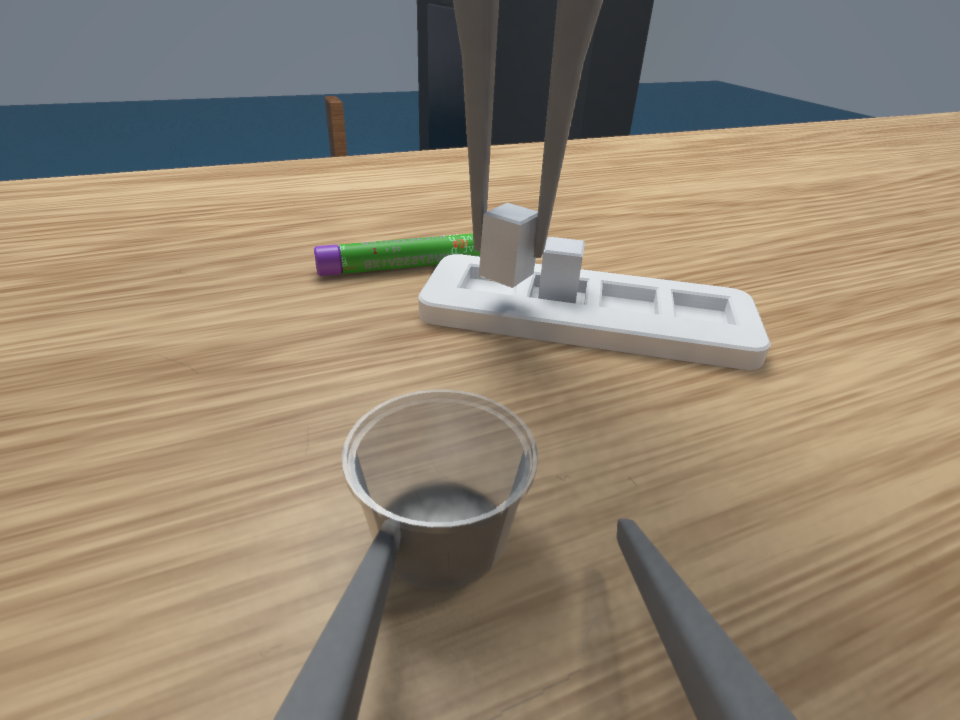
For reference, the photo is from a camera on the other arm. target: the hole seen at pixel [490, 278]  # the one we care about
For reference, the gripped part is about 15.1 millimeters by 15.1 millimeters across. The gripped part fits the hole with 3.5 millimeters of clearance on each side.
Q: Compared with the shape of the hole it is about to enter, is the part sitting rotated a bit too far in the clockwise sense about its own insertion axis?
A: Yes
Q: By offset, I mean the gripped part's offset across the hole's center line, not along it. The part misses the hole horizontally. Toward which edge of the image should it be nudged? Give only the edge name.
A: left
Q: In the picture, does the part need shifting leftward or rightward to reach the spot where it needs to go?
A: It needs shifting leftward.
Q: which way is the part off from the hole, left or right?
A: right
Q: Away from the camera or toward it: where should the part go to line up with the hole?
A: Away from it
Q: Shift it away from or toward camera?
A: Away
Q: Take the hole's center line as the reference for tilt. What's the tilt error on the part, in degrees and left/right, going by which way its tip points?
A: 2.0° left
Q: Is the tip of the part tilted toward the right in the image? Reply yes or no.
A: no
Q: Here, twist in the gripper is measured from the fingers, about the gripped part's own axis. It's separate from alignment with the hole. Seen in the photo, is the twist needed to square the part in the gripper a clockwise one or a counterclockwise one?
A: It's a counterclockwise twist.
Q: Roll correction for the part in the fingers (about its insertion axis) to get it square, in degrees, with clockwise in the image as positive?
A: -22.0°
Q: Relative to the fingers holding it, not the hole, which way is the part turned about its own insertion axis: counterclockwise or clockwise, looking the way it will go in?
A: Clockwise
